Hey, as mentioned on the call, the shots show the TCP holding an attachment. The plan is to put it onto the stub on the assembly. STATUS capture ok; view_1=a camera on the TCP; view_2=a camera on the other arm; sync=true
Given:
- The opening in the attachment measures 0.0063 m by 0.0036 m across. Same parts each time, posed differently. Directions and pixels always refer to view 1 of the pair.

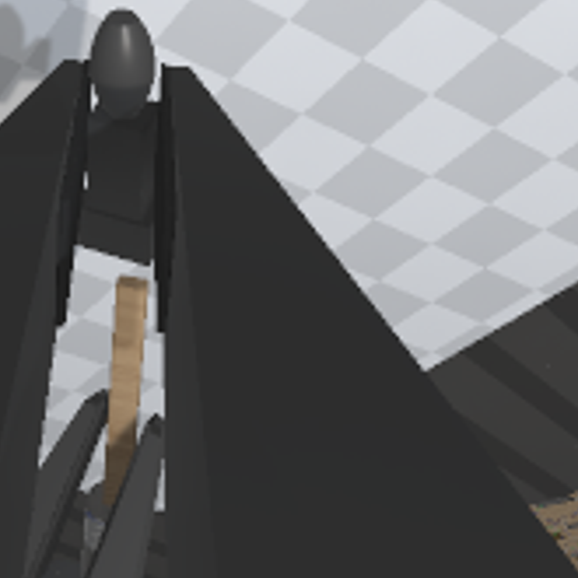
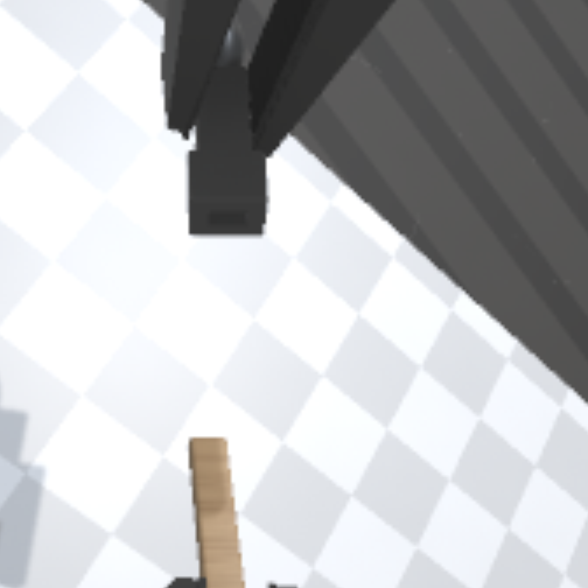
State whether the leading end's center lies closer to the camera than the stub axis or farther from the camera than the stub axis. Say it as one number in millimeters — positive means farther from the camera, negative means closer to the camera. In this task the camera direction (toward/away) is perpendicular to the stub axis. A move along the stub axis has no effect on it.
-23.1

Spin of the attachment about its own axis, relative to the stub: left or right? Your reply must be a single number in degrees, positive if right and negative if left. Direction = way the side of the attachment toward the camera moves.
-7.7

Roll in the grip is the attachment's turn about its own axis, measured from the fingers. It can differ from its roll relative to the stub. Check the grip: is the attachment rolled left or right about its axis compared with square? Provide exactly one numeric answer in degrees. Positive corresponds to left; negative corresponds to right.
19.0

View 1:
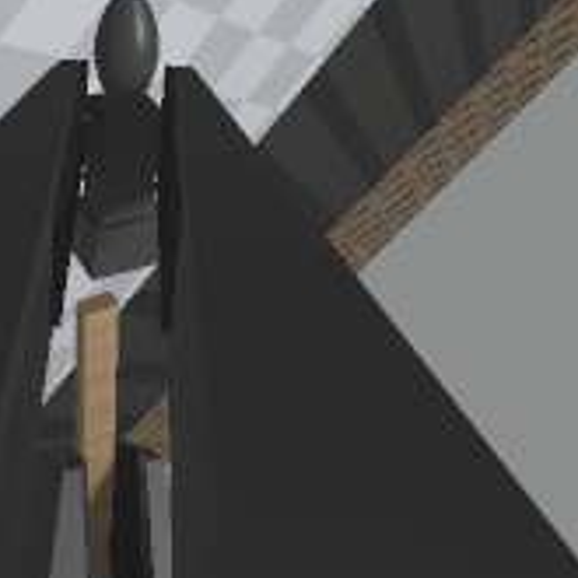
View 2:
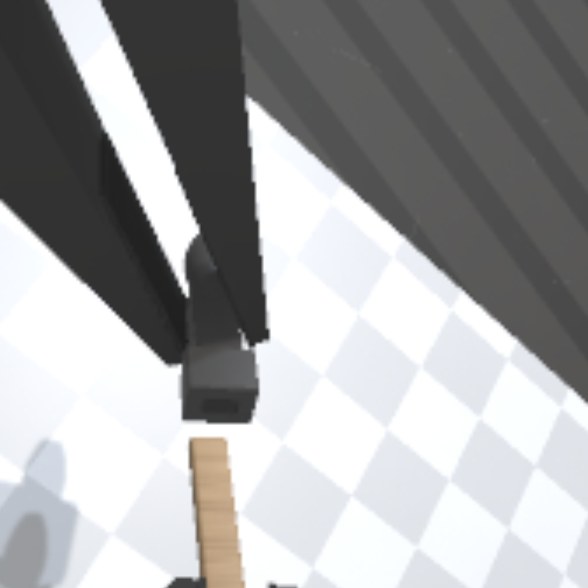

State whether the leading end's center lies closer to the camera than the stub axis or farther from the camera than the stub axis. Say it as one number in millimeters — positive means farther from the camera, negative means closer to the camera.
1.2

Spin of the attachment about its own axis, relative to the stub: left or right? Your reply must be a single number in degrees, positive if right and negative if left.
-1.0

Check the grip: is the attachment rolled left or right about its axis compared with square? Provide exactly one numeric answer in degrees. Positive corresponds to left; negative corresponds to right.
-26.4

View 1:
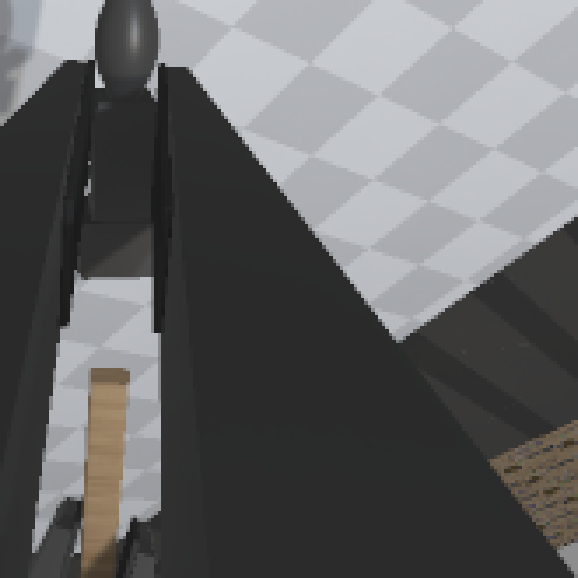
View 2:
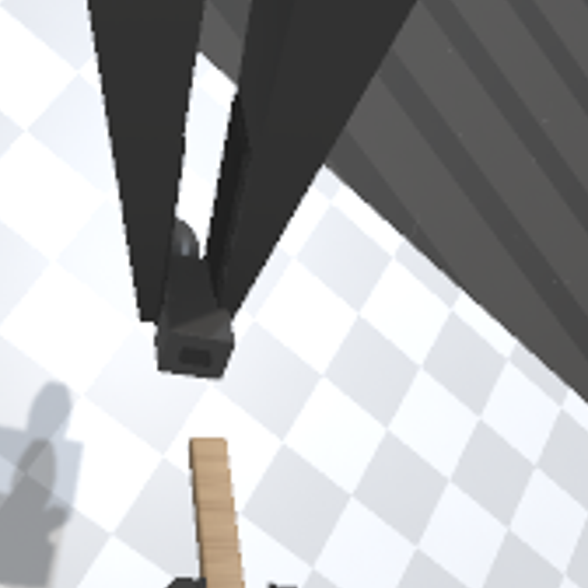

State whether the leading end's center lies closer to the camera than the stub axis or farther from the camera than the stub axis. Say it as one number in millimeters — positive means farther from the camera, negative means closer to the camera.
1.2

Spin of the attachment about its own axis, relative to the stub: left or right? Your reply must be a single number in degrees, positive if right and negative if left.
8.7

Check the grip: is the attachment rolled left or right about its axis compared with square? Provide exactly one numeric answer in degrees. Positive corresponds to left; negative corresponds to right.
-8.6

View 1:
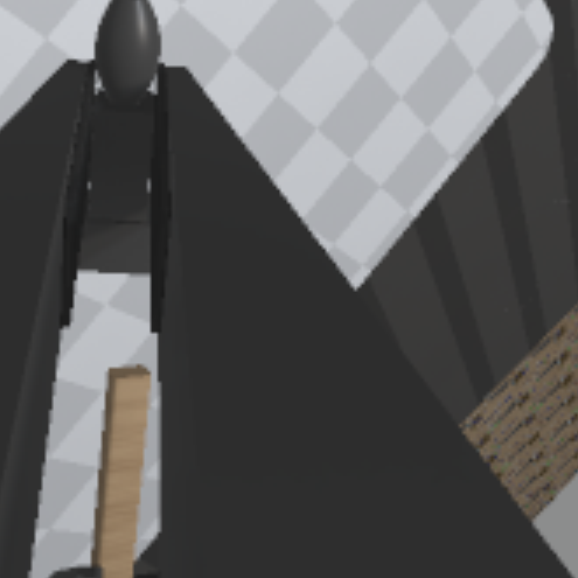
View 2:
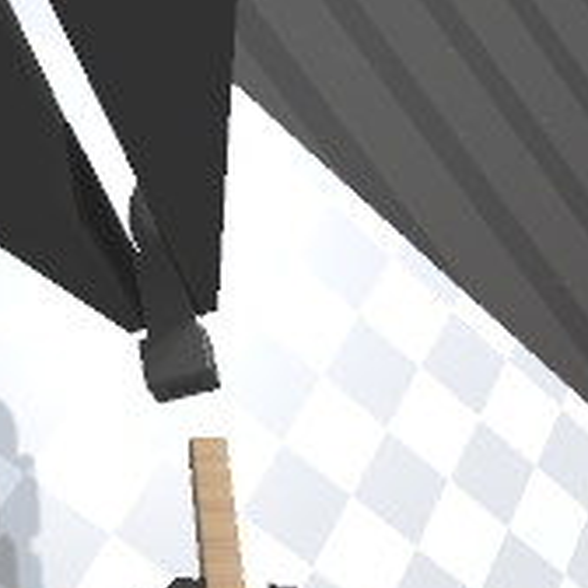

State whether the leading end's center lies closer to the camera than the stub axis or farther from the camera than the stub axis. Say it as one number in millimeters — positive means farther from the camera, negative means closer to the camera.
3.6

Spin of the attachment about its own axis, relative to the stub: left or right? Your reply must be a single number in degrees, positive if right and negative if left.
-22.3

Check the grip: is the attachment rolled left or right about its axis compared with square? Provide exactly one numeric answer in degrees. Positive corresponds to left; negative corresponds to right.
0.0

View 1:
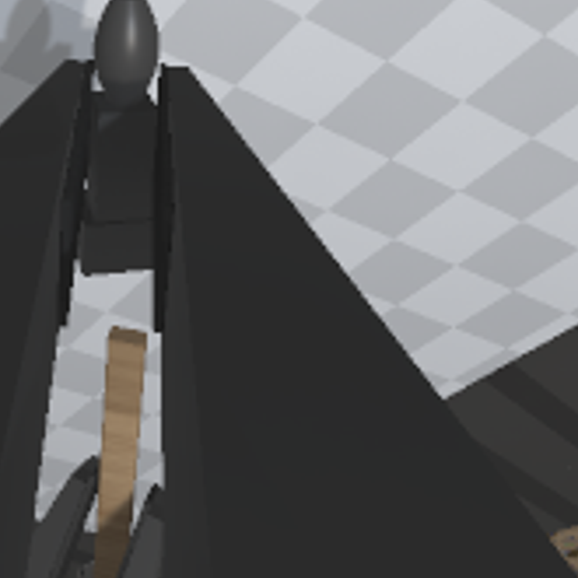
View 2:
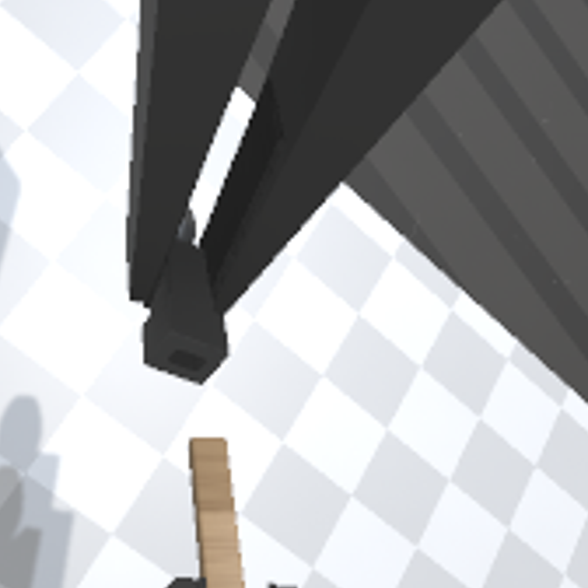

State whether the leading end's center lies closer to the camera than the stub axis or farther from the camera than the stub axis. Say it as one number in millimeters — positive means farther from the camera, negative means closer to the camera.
-1.5

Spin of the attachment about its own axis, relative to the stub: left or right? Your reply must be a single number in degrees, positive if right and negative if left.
24.0

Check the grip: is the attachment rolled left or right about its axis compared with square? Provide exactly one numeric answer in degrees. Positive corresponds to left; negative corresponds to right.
-13.3
